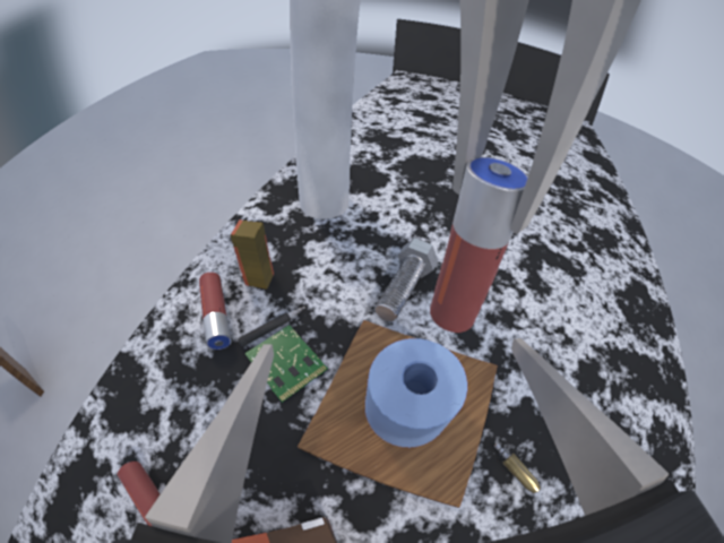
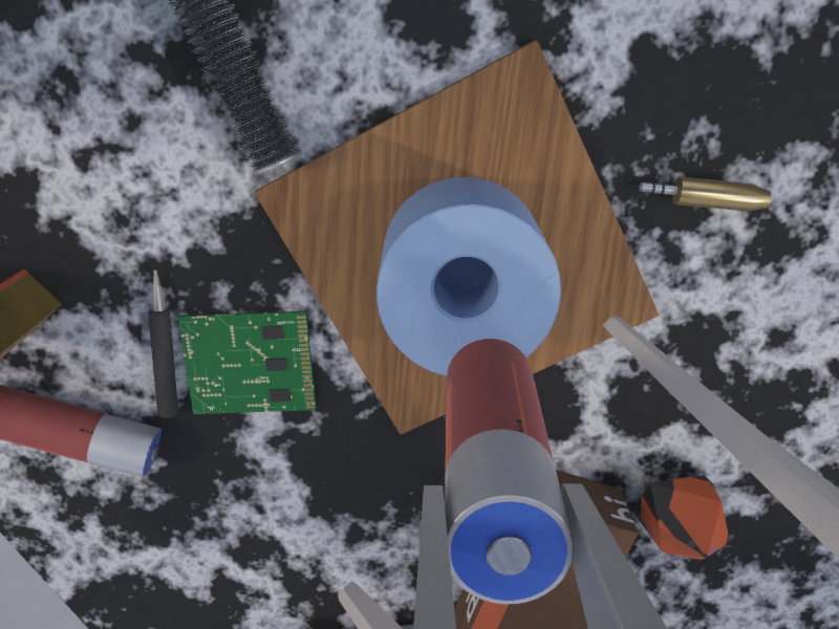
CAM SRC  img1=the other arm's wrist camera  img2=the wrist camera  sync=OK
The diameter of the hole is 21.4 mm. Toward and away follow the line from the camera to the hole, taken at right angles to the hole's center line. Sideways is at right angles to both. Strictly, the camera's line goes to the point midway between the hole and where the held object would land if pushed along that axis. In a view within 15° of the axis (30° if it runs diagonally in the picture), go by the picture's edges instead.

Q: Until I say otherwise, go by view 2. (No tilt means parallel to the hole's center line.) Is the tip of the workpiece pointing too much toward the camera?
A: No
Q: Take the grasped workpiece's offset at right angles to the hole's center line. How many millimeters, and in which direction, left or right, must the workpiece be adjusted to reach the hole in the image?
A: 2 mm, left
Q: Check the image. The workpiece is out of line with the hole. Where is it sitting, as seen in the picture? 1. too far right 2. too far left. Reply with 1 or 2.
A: 1
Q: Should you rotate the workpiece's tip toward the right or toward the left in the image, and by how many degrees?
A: Toward the left, 2°
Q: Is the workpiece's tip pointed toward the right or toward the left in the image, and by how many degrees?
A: Toward the right, 2°
